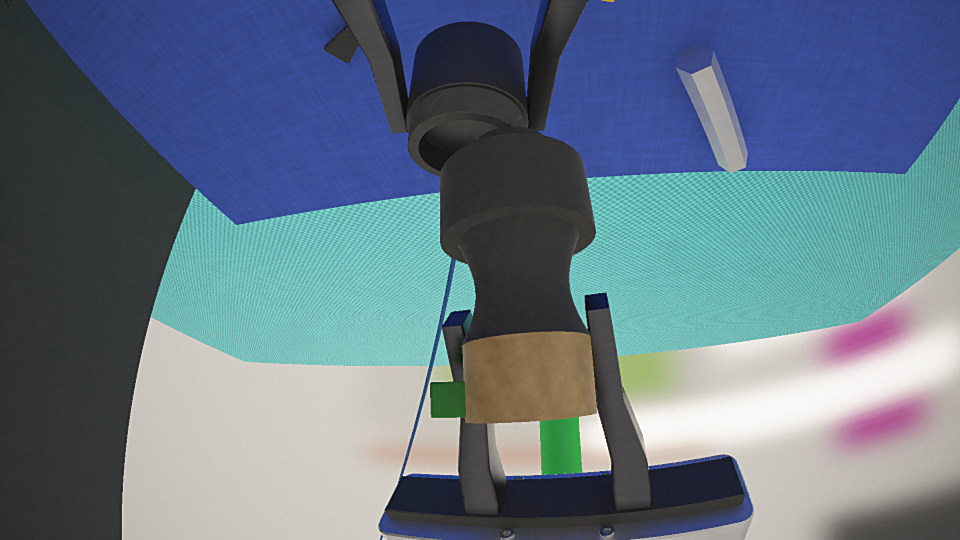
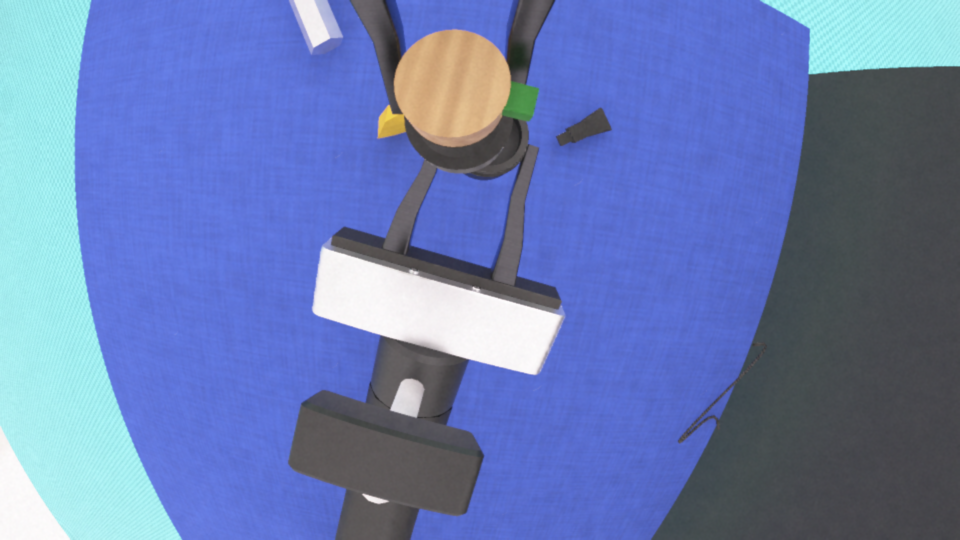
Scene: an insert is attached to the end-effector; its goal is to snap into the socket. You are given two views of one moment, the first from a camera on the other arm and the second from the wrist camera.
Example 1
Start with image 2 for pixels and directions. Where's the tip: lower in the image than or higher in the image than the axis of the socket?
Higher

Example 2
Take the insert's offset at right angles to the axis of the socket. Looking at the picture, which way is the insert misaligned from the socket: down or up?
Up

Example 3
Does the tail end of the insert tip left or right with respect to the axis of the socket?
Left

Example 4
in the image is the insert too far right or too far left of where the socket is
too far left
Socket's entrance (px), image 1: [466, 150]
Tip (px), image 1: [510, 153]
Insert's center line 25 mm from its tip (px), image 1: [517, 226]
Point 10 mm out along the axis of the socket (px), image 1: [465, 177]
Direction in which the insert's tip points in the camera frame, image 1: [-0.04, -0.94, 0.33]
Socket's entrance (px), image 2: [490, 133]
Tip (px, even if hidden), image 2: [460, 129]
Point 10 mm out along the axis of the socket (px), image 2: [491, 130]
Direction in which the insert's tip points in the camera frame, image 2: [-0.02, -0.17, 0.99]
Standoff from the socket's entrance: 3.1 mm
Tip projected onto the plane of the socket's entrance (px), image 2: [460, 130]
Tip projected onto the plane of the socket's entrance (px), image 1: [509, 145]
